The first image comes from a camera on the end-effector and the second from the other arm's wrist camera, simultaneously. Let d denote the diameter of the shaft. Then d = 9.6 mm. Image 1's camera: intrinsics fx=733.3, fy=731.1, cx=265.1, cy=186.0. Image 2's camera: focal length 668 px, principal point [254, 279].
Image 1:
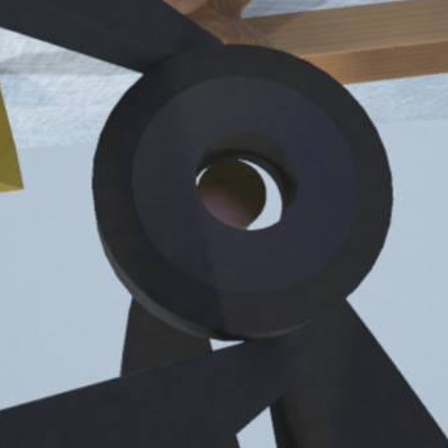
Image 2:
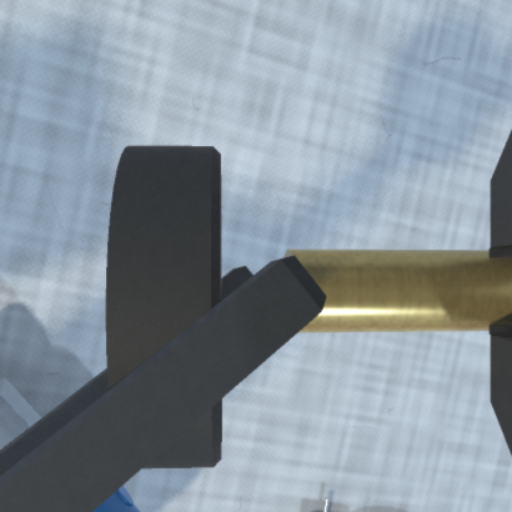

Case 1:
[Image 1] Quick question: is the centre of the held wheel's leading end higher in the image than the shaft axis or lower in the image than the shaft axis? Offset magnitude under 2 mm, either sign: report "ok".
lower

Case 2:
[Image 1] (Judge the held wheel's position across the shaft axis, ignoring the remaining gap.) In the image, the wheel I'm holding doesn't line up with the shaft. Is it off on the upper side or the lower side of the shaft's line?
lower

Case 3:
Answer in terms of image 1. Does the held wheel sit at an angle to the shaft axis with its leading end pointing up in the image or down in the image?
down

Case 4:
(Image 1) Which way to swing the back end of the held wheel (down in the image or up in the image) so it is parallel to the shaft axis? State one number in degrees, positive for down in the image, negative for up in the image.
4

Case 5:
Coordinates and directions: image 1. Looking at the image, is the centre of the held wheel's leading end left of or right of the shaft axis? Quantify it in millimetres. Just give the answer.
left, 1 mm

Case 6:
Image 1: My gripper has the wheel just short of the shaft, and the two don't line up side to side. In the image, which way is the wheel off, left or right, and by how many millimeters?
Left, 1 mm
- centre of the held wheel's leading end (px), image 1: [235, 203]
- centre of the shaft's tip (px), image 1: [232, 193]
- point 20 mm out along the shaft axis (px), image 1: [261, 151]
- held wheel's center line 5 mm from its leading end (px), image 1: [241, 191]
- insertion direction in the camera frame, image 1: [-0.20, 0.24, 0.95]
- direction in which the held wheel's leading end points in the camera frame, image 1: [-0.18, 0.30, 0.94]
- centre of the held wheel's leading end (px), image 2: [221, 305]
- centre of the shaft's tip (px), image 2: [287, 290]
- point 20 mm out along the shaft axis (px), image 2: [108, 291]
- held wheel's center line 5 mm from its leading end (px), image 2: [175, 305]
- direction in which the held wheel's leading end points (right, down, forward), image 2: [1.00, 0.00, 0.05]
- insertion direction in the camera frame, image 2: [0.99, 0.00, 0.11]
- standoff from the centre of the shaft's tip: 8 mm
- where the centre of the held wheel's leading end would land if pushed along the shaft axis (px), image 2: [292, 305]
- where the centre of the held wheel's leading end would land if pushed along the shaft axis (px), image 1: [226, 215]
